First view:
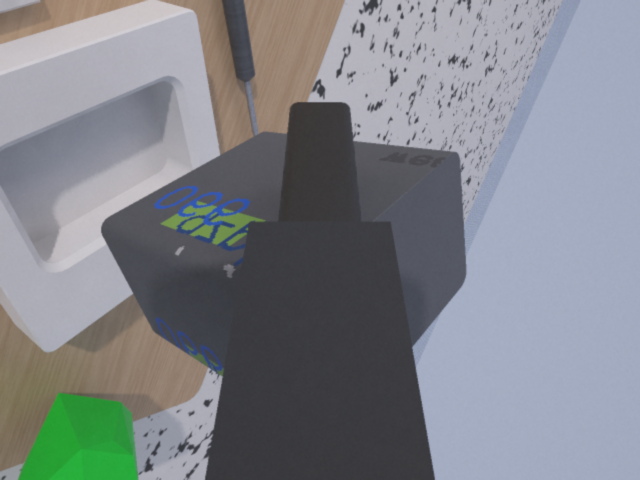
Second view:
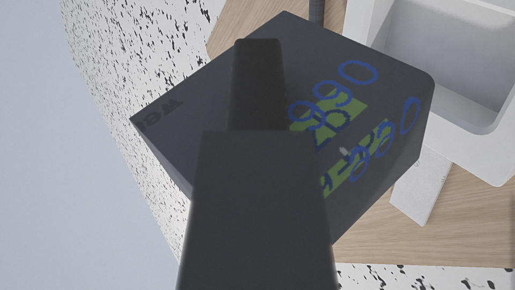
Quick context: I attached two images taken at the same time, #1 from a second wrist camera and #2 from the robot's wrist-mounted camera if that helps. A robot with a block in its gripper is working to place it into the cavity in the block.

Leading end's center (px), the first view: [216, 228]
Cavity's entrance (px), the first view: [115, 172]
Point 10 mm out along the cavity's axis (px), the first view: [137, 184]
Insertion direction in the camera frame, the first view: [-0.80, -0.40, 0.45]
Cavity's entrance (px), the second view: [429, 52]
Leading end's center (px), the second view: [347, 84]
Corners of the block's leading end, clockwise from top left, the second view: [279, 7], [437, 76], [418, 163], [294, 88]
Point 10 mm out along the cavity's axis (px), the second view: [411, 60]
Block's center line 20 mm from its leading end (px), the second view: [300, 123]
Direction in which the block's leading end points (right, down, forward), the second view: [0.74, -0.61, 0.28]
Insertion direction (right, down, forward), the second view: [0.80, -0.40, 0.45]
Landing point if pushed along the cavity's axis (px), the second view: [427, 46]
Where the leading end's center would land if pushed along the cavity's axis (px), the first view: [120, 175]

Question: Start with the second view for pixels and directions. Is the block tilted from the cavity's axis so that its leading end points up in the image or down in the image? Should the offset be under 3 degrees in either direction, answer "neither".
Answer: Up

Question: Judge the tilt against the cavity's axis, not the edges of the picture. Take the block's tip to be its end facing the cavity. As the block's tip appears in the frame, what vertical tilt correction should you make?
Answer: Tip tilted down

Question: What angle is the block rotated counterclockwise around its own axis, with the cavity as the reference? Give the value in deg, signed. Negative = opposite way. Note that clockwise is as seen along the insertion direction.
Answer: -0.4

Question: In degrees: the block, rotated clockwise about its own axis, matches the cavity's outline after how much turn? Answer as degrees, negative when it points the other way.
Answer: -0.4

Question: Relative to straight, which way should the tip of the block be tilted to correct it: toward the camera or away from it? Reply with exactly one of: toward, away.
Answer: away

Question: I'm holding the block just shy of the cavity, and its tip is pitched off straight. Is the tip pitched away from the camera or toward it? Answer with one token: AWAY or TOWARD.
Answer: TOWARD

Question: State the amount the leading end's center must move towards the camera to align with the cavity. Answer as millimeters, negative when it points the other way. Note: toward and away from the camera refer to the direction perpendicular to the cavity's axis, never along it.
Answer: 0

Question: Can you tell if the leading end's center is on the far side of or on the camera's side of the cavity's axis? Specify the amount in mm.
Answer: 0 mm
